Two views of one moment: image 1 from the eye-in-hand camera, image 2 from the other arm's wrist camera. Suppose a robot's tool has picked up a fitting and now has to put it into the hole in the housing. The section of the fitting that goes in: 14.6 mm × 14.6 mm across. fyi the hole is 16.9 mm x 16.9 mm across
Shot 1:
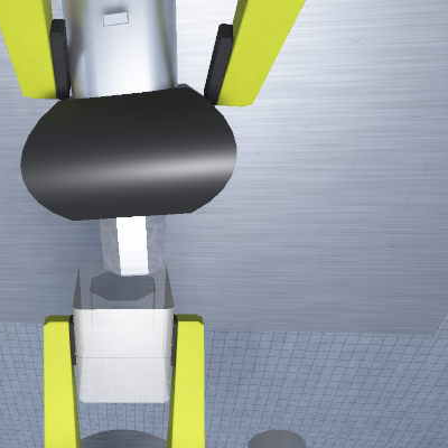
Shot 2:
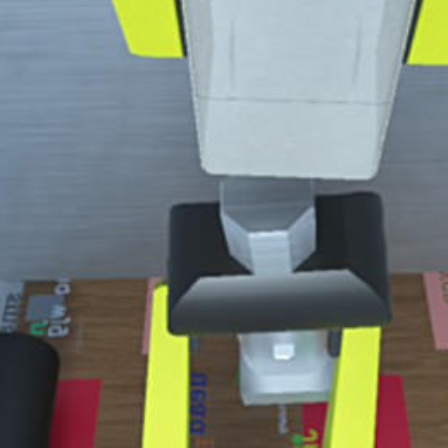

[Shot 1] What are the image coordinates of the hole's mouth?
(122, 284)

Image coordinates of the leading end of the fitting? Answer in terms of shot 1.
(136, 263)

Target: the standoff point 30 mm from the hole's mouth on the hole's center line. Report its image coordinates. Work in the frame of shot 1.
(122, 170)

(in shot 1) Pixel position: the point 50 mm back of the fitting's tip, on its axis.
(119, 21)

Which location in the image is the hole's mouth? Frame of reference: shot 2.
(291, 107)

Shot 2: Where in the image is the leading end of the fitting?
(266, 193)

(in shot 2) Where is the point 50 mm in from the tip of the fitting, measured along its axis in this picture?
(282, 316)

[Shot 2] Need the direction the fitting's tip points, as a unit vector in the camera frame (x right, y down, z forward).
[-0.10, -0.33, -0.94]

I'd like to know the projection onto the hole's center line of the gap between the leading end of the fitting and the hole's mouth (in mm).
10 mm

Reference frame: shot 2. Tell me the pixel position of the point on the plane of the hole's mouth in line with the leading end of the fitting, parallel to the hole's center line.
(266, 150)

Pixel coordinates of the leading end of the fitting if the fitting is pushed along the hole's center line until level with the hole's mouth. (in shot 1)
(135, 299)

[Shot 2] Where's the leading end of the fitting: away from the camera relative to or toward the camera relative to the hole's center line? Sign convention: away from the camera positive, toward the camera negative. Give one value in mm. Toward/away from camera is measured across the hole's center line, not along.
-8

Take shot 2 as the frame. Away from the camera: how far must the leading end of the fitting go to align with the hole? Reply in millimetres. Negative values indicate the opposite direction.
8

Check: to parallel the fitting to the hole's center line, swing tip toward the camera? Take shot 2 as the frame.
no

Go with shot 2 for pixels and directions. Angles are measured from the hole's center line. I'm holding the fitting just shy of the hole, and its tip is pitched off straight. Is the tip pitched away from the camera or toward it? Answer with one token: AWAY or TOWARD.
TOWARD

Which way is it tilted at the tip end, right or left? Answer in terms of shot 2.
left

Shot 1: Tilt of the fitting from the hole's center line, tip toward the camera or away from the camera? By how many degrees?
toward, 4°

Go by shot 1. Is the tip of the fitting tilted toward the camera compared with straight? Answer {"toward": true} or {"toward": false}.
{"toward": true}
